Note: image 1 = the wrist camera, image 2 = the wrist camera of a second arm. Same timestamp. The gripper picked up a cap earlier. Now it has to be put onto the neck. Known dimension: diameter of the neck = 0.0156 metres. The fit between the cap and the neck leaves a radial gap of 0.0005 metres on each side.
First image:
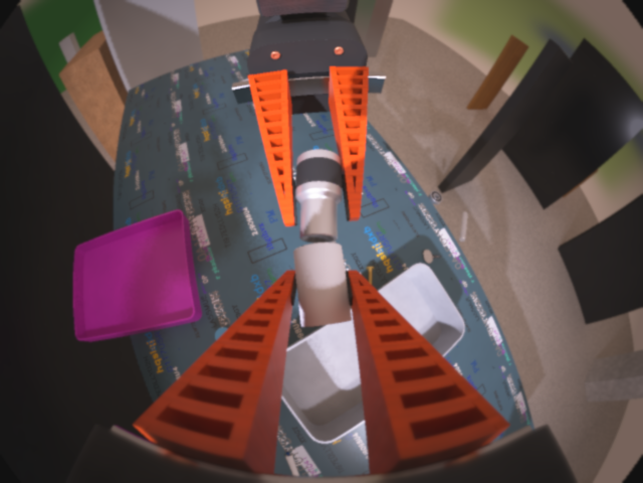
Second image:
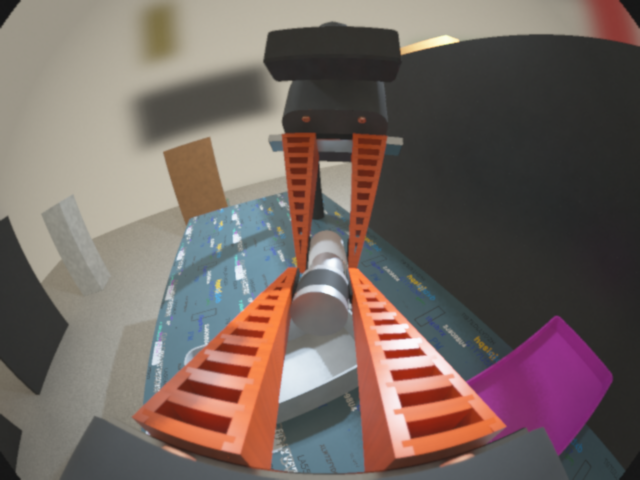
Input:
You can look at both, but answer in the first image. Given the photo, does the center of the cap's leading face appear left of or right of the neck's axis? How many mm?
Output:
0.5 mm left
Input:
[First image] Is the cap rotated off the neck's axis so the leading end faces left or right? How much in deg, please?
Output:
7° left
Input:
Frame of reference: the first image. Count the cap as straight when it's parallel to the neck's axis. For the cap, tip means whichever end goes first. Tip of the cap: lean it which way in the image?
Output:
Right
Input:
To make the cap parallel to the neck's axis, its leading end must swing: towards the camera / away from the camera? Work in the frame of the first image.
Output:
Towards
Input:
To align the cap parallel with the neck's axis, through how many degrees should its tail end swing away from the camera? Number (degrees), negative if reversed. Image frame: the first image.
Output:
3
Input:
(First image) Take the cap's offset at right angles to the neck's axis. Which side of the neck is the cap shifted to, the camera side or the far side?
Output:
The far side, 6.0 mm.
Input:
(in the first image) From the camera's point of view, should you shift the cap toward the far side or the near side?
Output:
The near side
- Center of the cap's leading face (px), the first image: (317, 249)
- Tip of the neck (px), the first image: (318, 239)
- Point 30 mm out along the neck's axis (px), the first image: (318, 312)
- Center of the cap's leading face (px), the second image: (328, 273)
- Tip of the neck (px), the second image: (327, 266)
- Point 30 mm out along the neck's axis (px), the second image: (331, 243)
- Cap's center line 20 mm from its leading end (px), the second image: (327, 255)
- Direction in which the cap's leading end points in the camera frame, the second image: [0.01, 0.42, -0.91]
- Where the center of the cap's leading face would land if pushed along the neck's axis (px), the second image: (328, 277)
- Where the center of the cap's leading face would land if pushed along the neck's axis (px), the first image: (317, 242)
